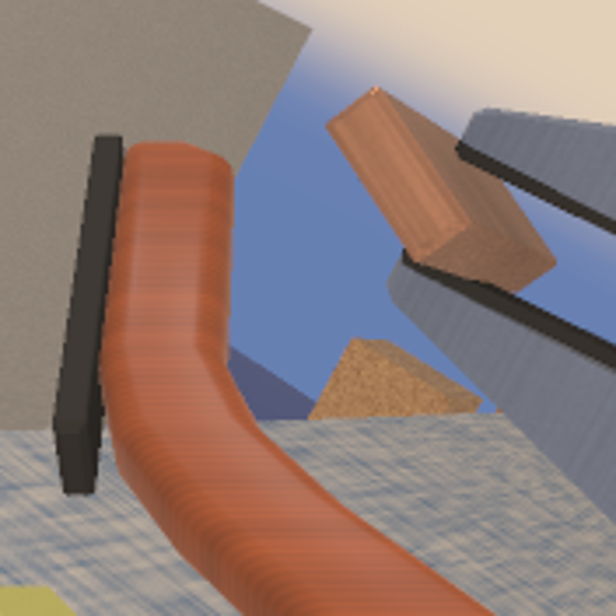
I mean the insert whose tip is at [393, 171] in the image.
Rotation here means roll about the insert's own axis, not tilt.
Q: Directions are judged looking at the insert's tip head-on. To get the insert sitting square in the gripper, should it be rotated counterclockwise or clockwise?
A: Counterclockwise
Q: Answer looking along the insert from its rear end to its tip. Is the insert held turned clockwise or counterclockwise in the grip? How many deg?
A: 25.7° counterclockwise
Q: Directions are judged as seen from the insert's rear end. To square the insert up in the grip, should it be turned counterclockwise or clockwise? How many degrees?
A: 25.7° clockwise
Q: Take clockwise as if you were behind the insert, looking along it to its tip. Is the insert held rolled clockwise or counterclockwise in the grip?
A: Counterclockwise
